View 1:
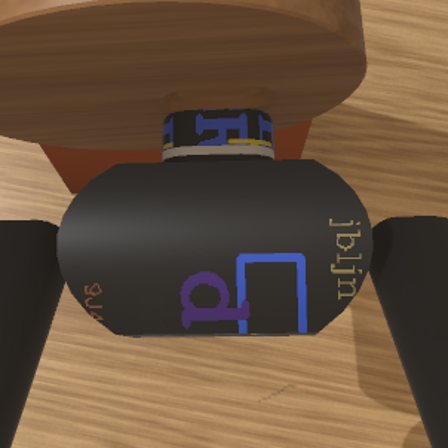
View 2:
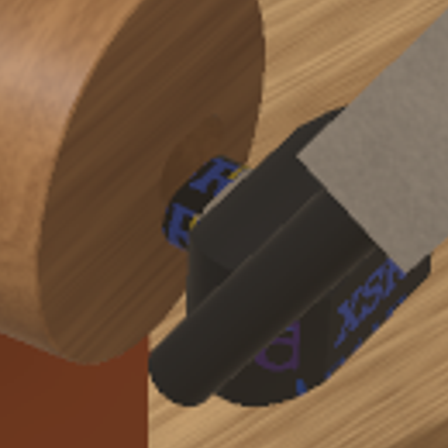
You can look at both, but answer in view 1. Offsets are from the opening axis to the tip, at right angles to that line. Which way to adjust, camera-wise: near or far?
Near.

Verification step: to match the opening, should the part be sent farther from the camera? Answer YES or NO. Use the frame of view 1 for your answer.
NO

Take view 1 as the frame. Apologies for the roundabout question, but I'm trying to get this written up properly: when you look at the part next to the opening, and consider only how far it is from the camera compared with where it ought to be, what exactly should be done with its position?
Move it closer to the camera

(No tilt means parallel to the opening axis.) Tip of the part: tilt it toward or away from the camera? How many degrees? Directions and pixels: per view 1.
Away, 3°

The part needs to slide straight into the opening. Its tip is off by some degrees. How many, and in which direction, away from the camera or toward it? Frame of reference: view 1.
3 degrees, toward the camera.

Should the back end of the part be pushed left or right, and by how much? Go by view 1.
Right, 3°
